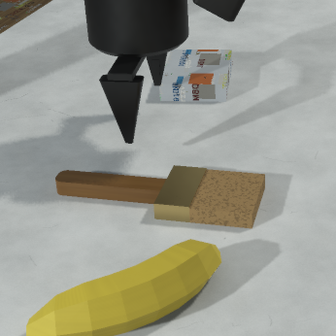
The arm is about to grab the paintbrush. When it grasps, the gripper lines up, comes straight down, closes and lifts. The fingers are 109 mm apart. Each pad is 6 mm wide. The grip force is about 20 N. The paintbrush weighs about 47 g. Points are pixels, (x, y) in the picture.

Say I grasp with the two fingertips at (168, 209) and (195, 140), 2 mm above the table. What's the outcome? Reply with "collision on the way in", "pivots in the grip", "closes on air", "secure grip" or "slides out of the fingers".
collision on the way in
